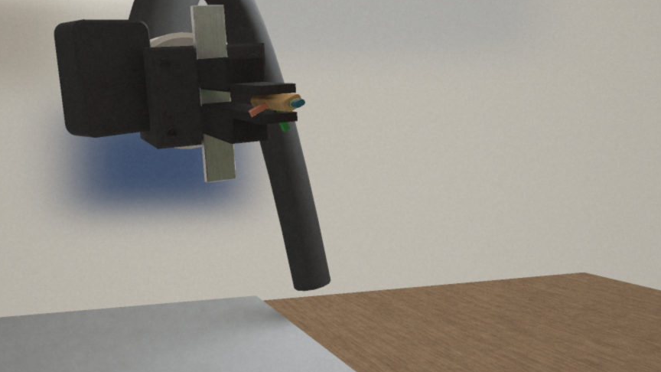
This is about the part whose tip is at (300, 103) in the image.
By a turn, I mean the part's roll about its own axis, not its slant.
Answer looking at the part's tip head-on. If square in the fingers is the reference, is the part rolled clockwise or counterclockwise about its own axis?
counterclockwise
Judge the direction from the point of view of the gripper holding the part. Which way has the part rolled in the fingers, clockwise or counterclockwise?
clockwise
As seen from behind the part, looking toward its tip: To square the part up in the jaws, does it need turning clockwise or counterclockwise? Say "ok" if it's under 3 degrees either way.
counterclockwise
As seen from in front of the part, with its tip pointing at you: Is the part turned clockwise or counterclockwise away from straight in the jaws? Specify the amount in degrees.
22 degrees counterclockwise
